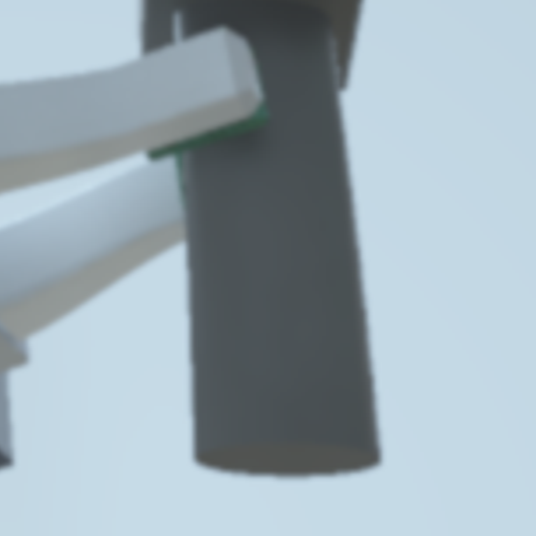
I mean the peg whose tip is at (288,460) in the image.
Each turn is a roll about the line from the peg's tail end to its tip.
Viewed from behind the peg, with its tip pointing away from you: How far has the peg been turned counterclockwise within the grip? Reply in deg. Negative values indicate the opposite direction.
24.6
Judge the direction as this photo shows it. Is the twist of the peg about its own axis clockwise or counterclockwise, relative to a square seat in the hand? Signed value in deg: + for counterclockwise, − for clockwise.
-24.6
